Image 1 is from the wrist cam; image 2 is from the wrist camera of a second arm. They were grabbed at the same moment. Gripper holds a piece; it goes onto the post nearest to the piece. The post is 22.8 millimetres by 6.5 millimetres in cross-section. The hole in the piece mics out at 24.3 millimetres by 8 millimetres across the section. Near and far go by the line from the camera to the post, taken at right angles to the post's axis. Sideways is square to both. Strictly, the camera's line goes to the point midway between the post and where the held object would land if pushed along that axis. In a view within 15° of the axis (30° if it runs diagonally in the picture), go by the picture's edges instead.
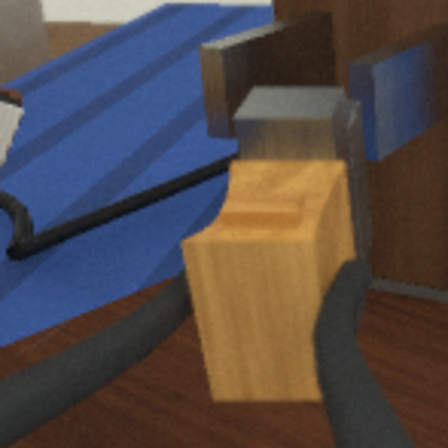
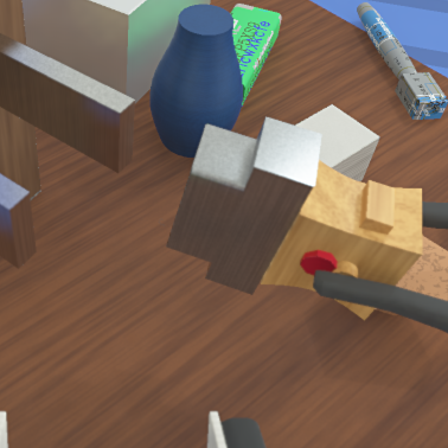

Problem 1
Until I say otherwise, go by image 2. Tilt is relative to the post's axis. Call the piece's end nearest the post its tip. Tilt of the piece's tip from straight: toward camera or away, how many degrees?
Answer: Toward, 18°

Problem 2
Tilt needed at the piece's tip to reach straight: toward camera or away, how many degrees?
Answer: Away, 18°

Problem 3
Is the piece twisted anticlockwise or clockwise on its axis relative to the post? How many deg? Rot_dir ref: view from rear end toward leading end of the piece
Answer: 0°

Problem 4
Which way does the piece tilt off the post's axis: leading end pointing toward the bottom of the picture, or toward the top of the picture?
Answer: Down

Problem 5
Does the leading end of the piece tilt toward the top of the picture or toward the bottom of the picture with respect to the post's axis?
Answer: Down

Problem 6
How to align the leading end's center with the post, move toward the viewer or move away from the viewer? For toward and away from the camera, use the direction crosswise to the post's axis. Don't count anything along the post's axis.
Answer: Toward

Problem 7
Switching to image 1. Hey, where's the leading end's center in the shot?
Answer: [326, 172]

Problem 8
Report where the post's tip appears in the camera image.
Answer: [363, 112]

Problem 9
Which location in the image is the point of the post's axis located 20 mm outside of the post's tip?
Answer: [316, 137]

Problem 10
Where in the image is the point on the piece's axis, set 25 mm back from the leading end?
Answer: [300, 231]

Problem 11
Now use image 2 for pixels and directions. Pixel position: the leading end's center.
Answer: [185, 187]

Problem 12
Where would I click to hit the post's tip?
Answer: [126, 137]

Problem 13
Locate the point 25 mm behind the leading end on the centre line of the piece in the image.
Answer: [276, 217]

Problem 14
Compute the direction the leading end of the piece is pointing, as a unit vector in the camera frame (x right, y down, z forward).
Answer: [-0.94, -0.31, 0.14]

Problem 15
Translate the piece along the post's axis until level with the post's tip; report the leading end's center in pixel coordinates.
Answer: [128, 156]

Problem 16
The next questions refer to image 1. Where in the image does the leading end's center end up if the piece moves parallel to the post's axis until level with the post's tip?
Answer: [368, 146]

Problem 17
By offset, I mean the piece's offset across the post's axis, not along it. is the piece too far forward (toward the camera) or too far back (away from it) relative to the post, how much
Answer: too far back, 3 mm

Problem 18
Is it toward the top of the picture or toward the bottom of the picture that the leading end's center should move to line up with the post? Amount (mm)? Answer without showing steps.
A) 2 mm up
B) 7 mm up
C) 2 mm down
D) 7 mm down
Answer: B

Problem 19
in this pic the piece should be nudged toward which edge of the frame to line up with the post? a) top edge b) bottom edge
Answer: a
